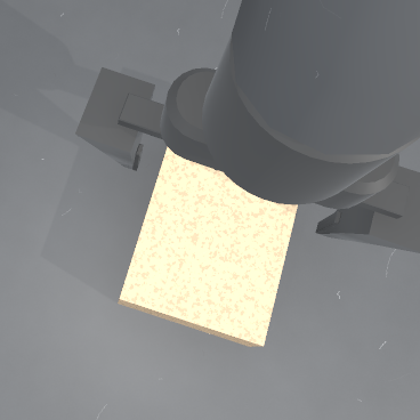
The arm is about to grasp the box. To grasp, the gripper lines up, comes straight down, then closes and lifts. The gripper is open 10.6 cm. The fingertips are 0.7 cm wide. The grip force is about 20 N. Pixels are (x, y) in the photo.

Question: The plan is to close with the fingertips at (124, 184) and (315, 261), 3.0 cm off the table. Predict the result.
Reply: The fingers miss it, and close on air.
